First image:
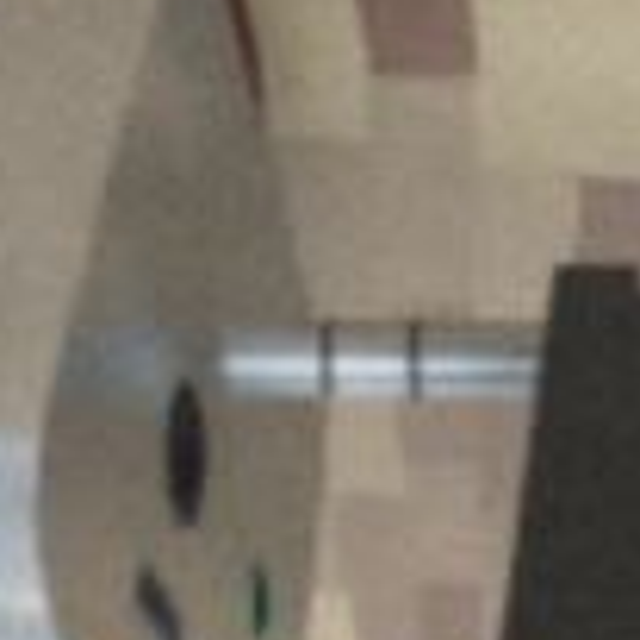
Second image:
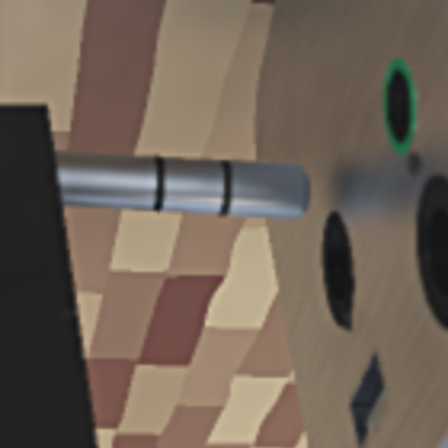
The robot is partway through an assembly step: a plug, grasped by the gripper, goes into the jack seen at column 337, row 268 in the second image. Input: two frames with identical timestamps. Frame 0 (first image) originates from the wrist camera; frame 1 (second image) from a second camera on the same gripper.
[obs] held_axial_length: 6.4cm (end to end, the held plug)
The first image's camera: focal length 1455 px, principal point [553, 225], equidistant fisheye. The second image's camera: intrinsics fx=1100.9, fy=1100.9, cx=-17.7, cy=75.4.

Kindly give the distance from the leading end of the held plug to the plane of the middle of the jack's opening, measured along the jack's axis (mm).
2 mm

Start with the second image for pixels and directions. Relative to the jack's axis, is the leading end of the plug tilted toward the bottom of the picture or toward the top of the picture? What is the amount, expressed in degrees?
down, 4.3°

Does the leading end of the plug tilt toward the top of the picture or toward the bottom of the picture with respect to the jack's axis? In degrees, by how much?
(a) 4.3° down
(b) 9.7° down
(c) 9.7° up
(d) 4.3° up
a

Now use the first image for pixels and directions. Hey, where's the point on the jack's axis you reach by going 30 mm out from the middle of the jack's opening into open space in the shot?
[544, 453]

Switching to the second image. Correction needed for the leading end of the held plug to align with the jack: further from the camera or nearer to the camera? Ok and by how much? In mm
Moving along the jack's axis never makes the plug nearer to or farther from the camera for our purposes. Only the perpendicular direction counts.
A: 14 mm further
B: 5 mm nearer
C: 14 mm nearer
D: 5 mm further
B

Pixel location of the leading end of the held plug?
[305, 192]

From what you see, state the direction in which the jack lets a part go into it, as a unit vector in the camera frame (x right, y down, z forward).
[1.00, -0.03, -0.04]

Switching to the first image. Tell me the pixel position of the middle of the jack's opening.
[186, 454]

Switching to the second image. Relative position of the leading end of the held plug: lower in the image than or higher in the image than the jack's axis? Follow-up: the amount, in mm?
higher, 8 mm

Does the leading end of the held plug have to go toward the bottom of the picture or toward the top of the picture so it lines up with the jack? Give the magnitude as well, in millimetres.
down, 8 mm

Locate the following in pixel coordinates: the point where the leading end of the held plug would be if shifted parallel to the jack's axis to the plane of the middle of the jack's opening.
[320, 192]

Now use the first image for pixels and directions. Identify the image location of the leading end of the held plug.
[222, 357]

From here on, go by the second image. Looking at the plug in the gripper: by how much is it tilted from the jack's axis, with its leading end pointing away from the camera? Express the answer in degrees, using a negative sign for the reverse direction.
+2.9

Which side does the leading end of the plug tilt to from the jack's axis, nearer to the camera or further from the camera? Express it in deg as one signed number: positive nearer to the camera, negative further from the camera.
-2.9

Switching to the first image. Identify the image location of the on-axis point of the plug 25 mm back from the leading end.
[508, 358]

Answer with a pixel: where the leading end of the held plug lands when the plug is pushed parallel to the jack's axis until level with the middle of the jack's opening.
[203, 357]

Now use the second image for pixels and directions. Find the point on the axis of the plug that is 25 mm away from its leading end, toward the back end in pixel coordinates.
[86, 179]

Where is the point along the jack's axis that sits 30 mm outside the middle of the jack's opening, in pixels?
[60, 273]
